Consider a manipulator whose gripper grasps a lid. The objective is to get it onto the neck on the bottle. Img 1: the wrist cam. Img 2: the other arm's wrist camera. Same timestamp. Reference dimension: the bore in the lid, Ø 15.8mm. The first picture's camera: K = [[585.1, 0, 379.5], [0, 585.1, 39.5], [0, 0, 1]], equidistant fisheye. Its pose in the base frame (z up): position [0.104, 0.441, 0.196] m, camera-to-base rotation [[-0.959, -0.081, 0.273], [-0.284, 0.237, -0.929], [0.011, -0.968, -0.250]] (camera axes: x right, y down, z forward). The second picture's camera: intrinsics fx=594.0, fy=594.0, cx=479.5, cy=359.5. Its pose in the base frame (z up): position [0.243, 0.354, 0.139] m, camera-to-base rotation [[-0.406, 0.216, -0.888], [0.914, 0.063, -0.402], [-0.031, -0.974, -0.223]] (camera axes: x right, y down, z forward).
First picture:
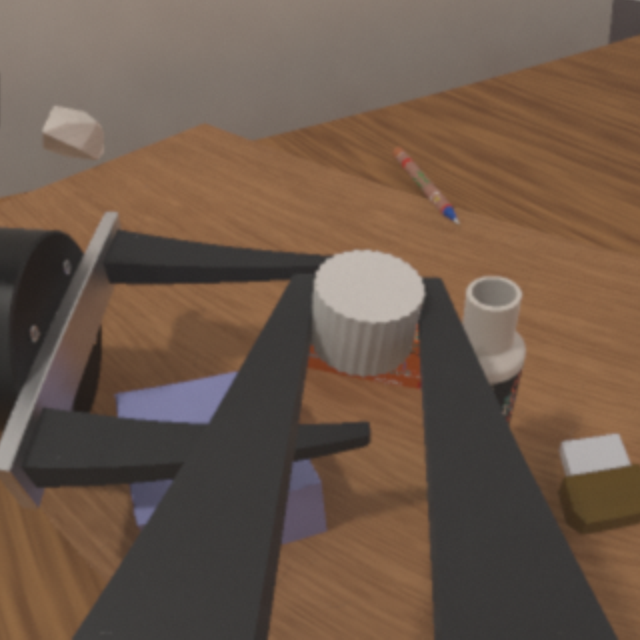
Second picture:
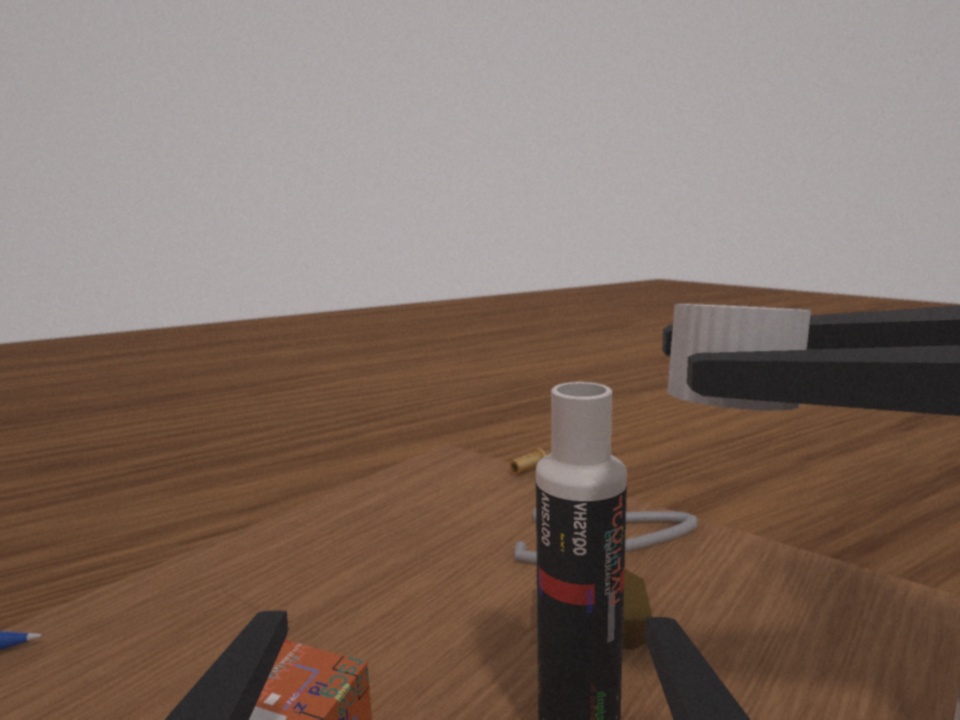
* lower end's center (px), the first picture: (361, 338)
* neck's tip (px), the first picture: (494, 292)
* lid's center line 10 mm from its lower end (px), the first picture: (366, 305)
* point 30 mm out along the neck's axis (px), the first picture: (507, 192)
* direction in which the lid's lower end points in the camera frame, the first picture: [-0.12, 0.94, 0.31]
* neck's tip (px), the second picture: (581, 389)
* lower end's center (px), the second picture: (731, 398)
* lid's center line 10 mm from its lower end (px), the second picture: (736, 341)
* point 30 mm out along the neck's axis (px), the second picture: (582, 262)
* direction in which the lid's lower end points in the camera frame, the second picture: [-0.04, 0.99, 0.12]
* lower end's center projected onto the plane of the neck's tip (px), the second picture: (728, 441)
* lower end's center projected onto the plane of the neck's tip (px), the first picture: (361, 363)
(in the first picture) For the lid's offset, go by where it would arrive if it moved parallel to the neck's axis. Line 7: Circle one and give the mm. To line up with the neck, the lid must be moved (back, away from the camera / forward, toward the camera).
Back, away from the camera, 28.9 mm
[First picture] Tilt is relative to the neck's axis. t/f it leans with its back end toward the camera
true
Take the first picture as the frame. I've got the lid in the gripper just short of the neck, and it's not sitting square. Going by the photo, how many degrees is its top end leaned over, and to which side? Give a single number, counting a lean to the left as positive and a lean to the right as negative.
-6.9°
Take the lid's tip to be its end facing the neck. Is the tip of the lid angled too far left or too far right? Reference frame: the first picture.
Too far left
